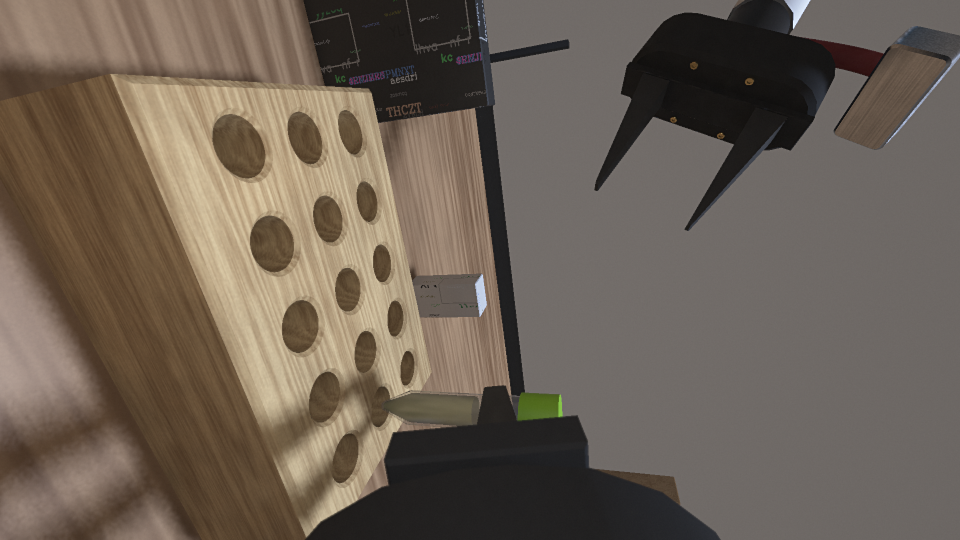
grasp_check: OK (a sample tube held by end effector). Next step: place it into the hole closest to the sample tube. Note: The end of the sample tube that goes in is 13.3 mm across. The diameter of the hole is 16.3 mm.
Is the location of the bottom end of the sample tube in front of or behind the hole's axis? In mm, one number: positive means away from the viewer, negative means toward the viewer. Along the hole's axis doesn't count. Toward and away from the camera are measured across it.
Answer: -1

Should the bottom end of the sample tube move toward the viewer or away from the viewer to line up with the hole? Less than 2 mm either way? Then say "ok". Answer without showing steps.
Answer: ok
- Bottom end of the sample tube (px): (383, 405)
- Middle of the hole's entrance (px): (383, 406)
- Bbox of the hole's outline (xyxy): [373, 386, 393, 427]
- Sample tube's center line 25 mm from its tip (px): (439, 409)
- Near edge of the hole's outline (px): (373, 406)
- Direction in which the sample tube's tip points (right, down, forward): [-0.96, 0.04, 0.28]

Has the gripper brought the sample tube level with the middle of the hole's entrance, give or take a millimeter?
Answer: Yes
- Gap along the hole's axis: 0 mm
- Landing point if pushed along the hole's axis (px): (383, 405)
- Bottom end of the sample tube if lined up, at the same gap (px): (383, 406)
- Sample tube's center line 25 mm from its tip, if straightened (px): (439, 409)
